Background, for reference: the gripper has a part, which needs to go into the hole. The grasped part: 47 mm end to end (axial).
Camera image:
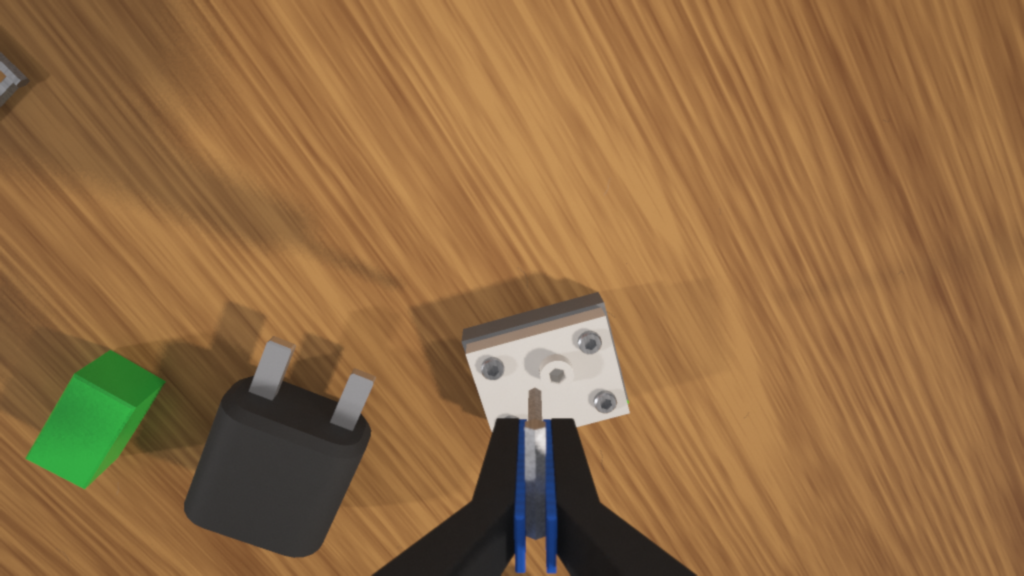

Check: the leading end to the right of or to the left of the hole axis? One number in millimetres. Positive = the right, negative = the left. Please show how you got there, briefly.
Leading end at [534, 393], hole at [557, 376]
Gap along the axis ≈ 13.8 mm
Pushed straight in, it lands at [531, 366]
Its miss has a component of 24.0 px to the left
Scale that way ≈ 4.03 px/mm
Offset = 24.0 / 4.03 = 6.0 mm
Answer: -6.0
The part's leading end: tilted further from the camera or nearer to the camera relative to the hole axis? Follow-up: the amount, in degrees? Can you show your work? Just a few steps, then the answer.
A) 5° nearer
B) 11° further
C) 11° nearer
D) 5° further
If it were straight, the part would be seen about 29° from end-on
It's seen about 24° from end-on
Its back end leans 29 - 24 = 5° nearer to the camera, so its leading end points further from the camera
Answer: D
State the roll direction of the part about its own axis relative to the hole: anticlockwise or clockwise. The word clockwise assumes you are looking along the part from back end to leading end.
Clockwise
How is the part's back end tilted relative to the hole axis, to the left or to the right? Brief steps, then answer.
Leading end at [534, 393]
30 mm back along its center line: [535, 466]
If it were straight, that would be at [546, 476]
The difference has a component of 9.3 px to the left
At about 5.72 px/mm, that's 9.3 / 5.72 = 1.6 mm
Its back end leans asin(1.6 / 30) = 3° that way, so its leading end points to the right
Answer: Left
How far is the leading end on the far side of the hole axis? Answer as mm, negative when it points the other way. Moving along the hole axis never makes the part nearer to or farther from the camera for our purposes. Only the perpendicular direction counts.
-3.8
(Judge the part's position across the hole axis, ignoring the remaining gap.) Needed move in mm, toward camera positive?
-3.8 mm
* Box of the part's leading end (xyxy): [528, 387, 541, 400]
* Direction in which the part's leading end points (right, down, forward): [0.04, -0.24, 0.97]
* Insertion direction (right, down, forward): [-0.03, -0.31, 0.95]
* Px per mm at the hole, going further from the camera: 3.6
